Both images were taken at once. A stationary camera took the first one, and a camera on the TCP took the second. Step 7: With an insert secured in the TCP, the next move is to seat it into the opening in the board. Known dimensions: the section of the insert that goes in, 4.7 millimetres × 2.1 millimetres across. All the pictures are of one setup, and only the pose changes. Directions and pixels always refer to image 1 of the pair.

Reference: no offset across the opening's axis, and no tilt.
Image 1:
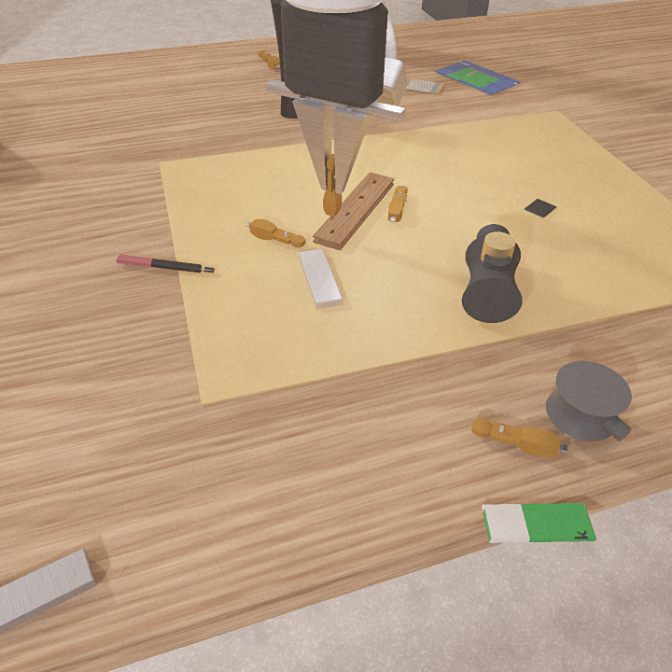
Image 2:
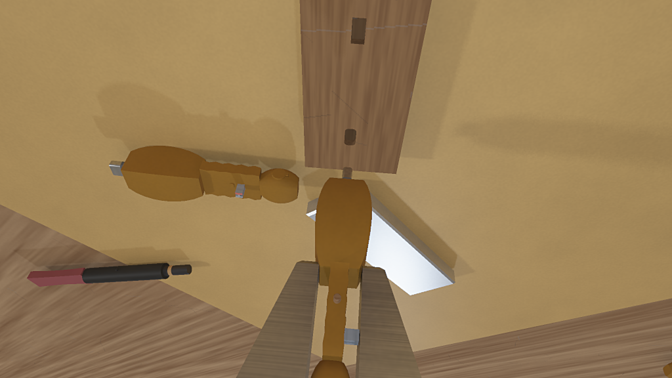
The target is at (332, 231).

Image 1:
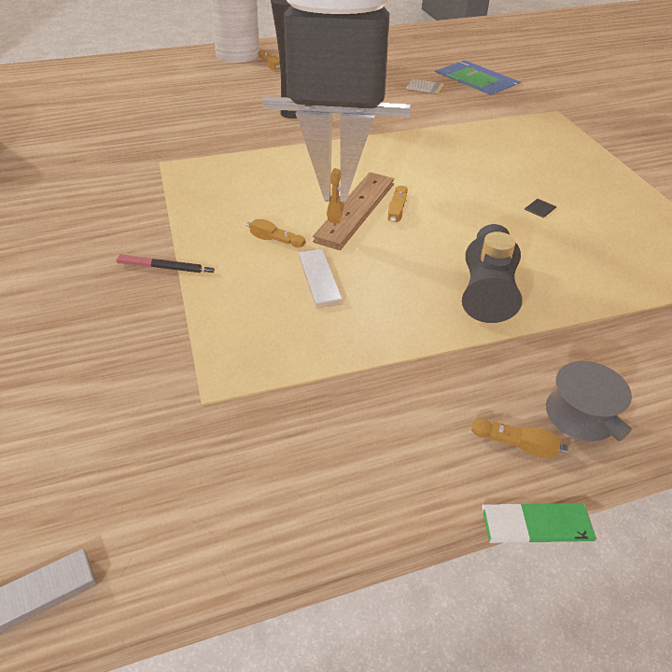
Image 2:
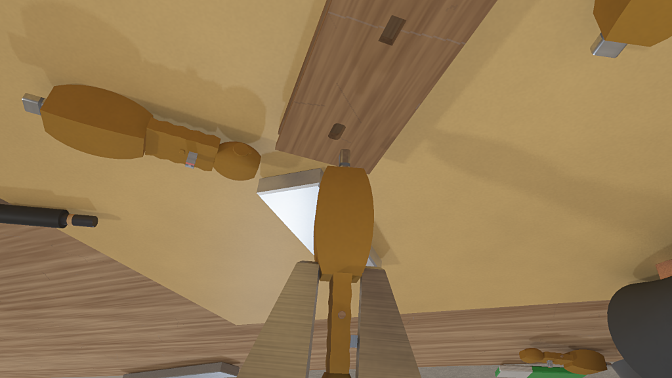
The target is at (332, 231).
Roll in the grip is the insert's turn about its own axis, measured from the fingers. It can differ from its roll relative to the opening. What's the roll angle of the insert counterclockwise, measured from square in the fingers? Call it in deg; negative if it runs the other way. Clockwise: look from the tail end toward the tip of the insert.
-4
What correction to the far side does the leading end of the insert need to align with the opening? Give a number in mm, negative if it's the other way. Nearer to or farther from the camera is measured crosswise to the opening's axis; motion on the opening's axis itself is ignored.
-0.7
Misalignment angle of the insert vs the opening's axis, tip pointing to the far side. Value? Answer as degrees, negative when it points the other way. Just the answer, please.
12
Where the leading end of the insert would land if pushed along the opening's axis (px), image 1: (335, 231)
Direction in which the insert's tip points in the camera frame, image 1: [-0.01, 0.54, 0.84]
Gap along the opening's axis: 6.8 mm

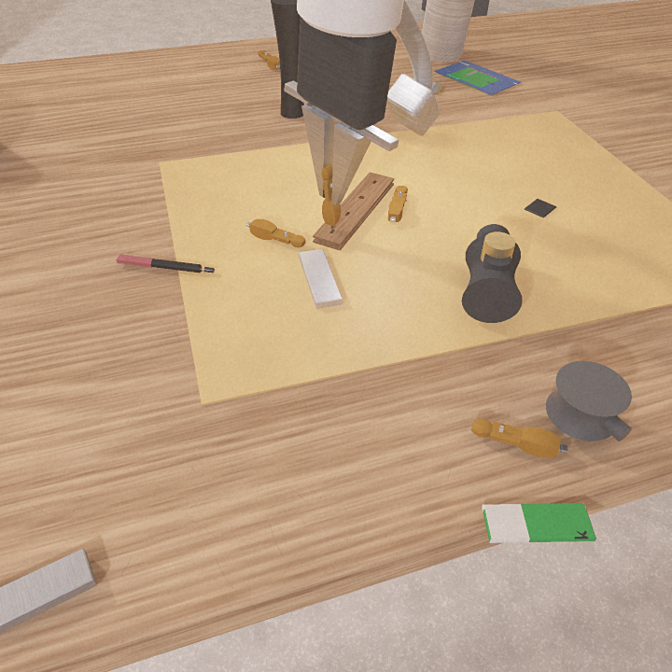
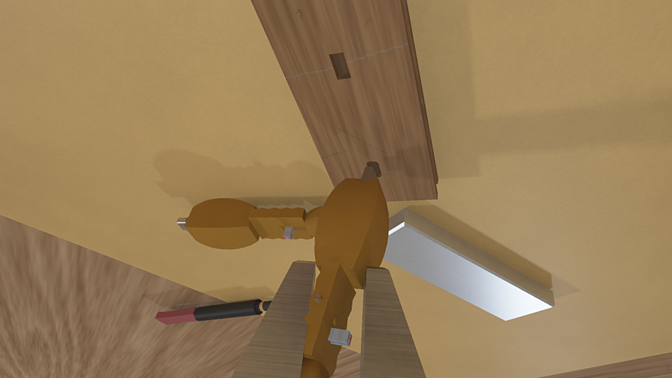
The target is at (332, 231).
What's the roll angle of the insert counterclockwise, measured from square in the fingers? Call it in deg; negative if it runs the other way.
20
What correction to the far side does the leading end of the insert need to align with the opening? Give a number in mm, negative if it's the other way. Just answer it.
-1.4
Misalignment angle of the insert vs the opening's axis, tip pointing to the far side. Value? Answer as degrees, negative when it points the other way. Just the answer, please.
-3
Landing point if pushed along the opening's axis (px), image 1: (333, 230)
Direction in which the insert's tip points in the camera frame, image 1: [0.09, 0.74, 0.67]
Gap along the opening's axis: 2.6 mm

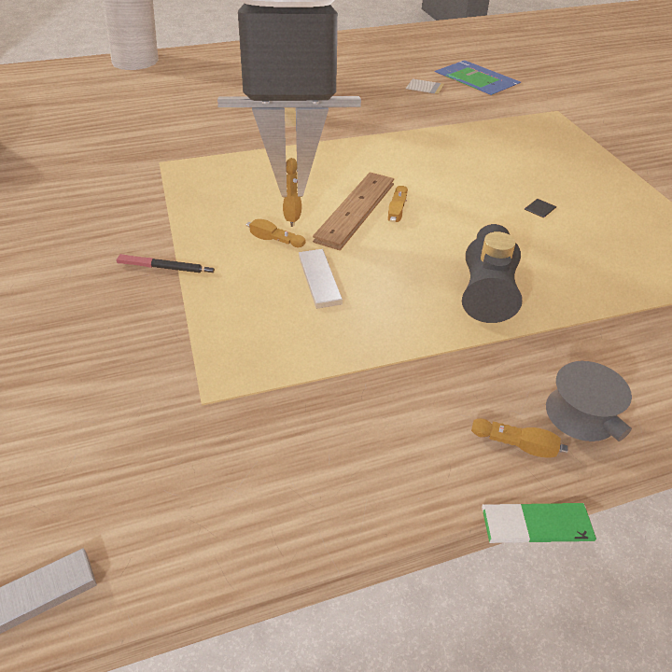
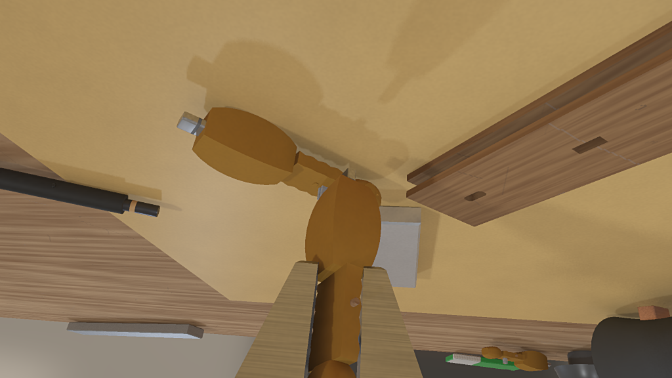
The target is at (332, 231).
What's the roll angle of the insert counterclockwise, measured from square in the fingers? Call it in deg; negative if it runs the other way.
-30
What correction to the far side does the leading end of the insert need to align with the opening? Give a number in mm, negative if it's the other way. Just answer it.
-5.9
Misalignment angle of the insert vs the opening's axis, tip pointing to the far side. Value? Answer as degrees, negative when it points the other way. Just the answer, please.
-11
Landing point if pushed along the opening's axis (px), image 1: (292, 227)
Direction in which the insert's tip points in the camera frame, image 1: [-0.02, 0.83, 0.56]
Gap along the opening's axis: 2.0 mm
